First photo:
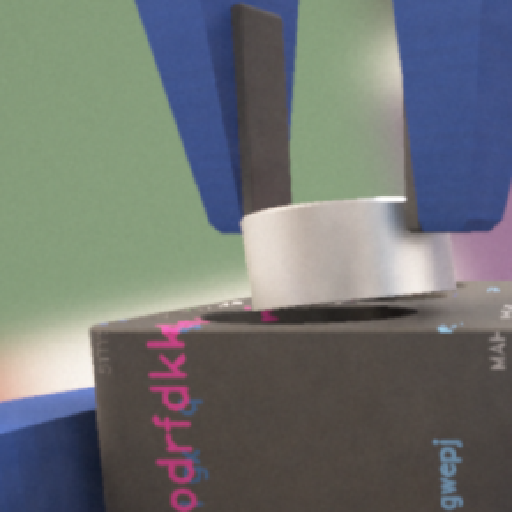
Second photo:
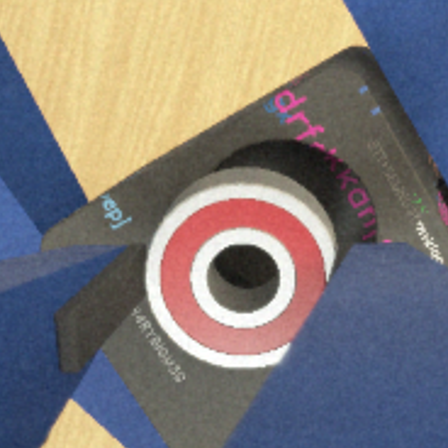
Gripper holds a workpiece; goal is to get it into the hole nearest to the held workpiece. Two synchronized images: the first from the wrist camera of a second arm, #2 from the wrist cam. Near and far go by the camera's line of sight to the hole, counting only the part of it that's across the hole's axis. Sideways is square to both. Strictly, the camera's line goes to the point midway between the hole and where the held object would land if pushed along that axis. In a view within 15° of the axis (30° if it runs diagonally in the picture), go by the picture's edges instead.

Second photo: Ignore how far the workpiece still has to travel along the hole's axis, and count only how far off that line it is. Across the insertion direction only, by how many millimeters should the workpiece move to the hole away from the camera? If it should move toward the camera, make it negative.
-5.3 mm

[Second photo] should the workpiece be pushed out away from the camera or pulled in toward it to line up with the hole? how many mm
pulled in toward the camera, 5.3 mm

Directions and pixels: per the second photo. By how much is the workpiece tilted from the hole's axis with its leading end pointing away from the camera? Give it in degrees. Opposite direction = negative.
4

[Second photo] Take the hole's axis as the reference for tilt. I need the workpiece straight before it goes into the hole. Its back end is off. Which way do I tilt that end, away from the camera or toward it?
Away from the camera.

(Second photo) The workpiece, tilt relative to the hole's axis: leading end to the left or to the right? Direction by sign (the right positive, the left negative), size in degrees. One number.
-6

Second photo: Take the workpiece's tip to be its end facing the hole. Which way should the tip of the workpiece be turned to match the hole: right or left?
Right

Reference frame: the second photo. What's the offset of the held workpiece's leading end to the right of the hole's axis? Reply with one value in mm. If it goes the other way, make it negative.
-2.8

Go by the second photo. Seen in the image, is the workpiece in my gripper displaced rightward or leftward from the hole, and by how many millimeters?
Leftward, 2.8 mm
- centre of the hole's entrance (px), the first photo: x=313, y=313
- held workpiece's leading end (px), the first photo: x=358, y=300
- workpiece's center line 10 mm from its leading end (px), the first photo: x=348, y=223
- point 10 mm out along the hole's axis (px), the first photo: x=309, y=236
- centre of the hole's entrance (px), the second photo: x=284, y=232
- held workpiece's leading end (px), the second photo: x=247, y=255
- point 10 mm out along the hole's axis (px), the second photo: x=274, y=250
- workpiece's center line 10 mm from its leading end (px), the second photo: x=244, y=275
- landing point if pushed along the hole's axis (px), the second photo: x=249, y=252
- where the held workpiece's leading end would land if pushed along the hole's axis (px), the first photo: x=358, y=313

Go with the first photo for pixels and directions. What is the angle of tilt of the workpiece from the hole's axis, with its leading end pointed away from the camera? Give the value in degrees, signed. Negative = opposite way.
-5

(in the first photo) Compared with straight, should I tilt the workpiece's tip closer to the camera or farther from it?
Farther from the camera.
